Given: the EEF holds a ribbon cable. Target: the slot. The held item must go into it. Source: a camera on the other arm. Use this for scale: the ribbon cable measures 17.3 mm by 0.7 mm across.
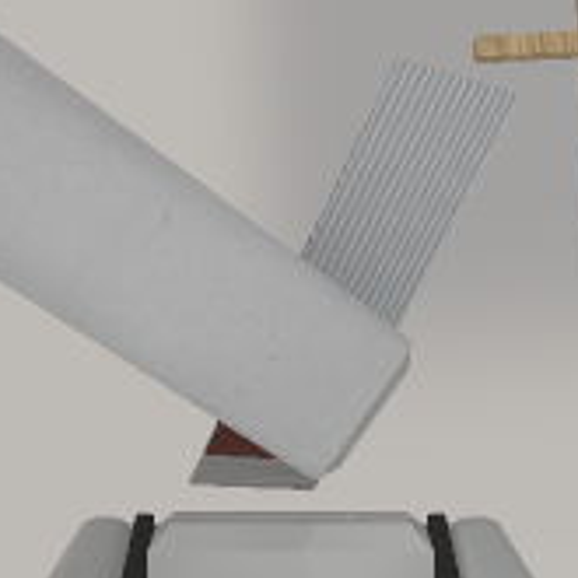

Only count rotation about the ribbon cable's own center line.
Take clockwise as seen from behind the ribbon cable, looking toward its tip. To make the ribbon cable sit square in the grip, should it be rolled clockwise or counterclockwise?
clockwise
